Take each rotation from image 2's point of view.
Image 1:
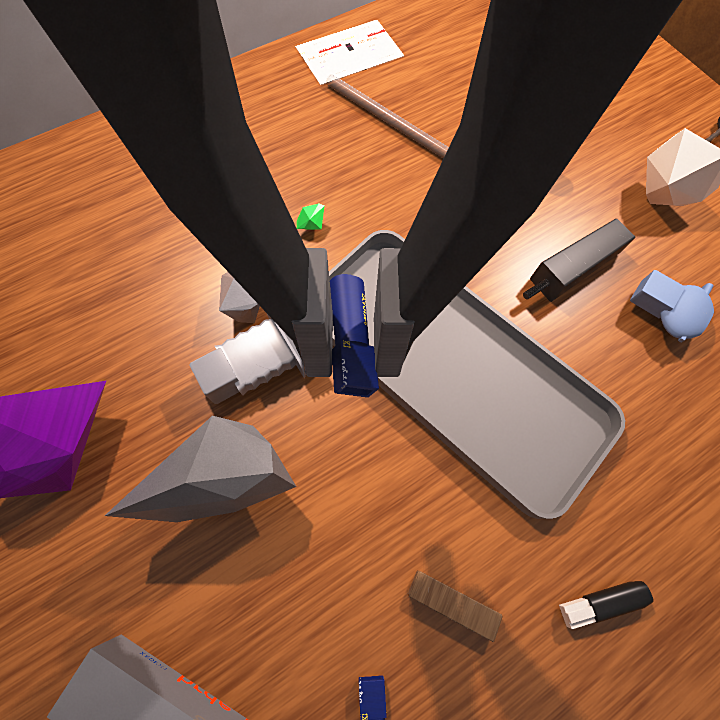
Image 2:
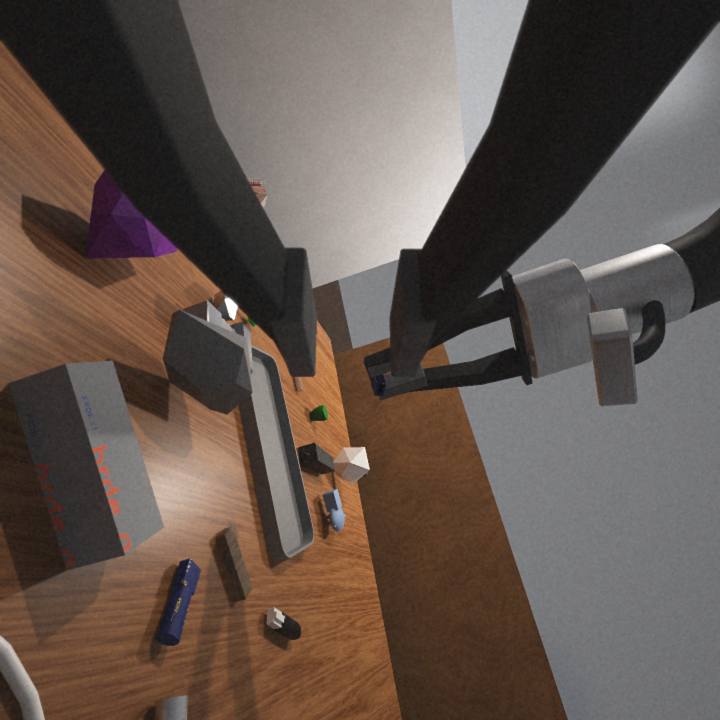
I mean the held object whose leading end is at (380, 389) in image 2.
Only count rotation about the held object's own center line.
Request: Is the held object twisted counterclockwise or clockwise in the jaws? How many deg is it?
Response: 27° clockwise
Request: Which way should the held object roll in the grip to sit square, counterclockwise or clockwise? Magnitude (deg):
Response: 27° counterclockwise
